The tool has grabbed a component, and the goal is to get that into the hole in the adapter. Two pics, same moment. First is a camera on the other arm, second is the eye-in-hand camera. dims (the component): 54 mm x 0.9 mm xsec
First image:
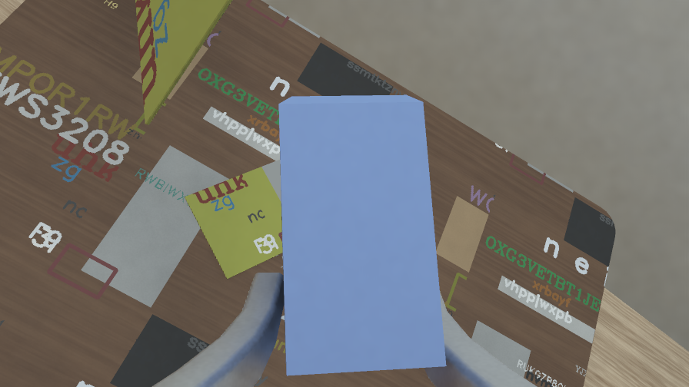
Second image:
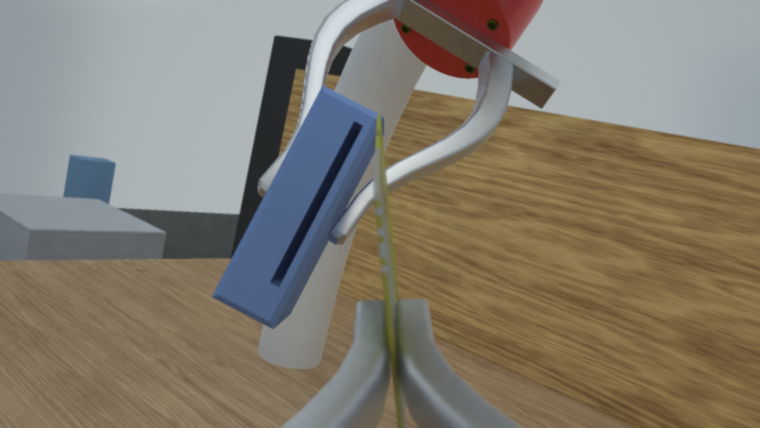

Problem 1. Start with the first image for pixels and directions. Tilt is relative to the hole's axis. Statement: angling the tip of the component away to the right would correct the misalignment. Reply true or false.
false
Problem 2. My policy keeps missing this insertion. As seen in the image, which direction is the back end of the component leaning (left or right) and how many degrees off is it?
Left, 7 degrees
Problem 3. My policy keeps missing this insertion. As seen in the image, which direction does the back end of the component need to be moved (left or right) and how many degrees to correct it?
Right, 7 degrees
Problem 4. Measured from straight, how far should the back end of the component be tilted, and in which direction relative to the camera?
15°, toward the camera
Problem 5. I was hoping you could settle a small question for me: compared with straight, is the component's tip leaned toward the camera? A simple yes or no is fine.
Yes
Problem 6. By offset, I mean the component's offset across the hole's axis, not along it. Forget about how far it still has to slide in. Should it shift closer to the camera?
No
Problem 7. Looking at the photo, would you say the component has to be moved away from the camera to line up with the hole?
Yes
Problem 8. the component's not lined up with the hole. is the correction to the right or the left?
to the right
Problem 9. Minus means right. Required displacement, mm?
-21.2 mm
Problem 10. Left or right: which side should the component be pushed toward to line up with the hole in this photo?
right
